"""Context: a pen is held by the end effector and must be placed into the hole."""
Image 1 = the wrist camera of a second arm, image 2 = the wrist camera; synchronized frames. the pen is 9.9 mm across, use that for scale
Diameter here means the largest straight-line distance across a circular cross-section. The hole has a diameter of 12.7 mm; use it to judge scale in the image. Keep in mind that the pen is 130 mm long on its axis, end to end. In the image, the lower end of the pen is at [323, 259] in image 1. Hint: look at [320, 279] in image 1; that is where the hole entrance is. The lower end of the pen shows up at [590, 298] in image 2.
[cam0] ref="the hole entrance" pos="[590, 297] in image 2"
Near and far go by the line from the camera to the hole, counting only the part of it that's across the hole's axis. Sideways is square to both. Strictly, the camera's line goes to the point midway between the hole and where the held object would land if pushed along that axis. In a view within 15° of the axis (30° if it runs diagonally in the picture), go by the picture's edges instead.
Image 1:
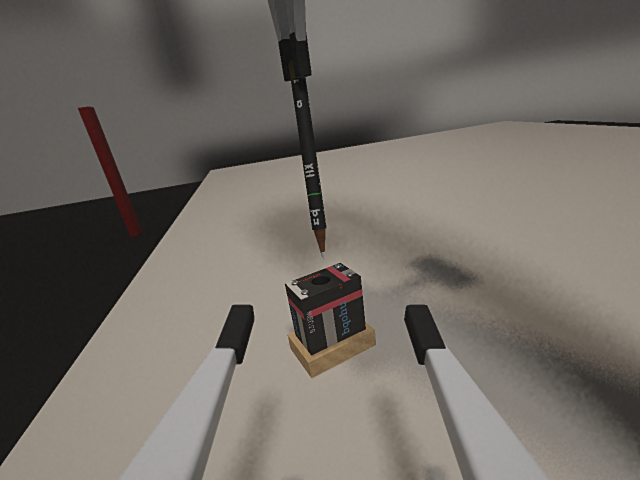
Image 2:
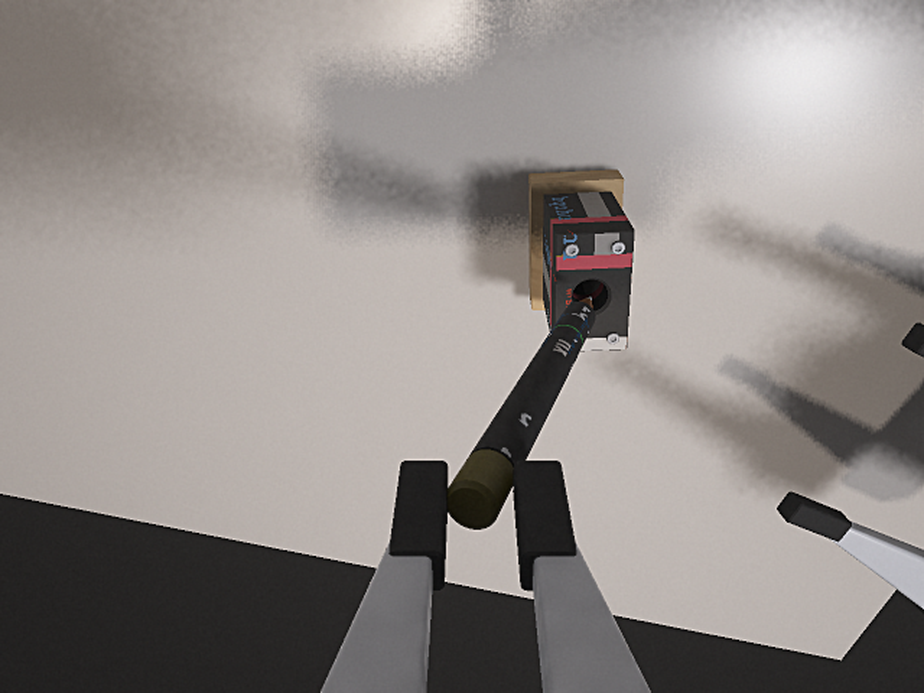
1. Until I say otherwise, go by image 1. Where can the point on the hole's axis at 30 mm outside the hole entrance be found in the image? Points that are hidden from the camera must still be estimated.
[314, 239]

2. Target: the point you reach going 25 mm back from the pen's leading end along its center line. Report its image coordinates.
[318, 223]

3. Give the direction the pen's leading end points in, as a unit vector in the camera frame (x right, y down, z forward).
[0.14, 0.99, 0.09]

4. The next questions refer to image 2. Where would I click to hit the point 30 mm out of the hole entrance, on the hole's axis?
[604, 337]

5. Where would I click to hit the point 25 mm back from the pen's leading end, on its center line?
[576, 320]

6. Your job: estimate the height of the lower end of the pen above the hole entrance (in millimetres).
12.6

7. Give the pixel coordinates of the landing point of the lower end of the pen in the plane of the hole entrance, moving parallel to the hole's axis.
[584, 282]

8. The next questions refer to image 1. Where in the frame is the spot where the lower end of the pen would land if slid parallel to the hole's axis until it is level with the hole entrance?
[326, 275]

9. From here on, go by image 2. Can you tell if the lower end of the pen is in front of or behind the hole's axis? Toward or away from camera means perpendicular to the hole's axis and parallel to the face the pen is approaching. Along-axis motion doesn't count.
in front

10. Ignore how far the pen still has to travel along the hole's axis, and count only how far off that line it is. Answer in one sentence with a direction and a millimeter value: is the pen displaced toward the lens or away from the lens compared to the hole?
It is displaced 6.1 mm toward the lens.

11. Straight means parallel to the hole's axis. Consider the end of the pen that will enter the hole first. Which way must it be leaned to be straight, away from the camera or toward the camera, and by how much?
Toward the camera, 14°

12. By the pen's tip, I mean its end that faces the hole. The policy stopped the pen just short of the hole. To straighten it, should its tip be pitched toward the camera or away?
Its tip should be pitched toward the camera.

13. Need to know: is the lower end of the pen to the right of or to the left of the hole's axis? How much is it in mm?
0.2 mm left

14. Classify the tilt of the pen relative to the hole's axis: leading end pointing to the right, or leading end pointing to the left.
right
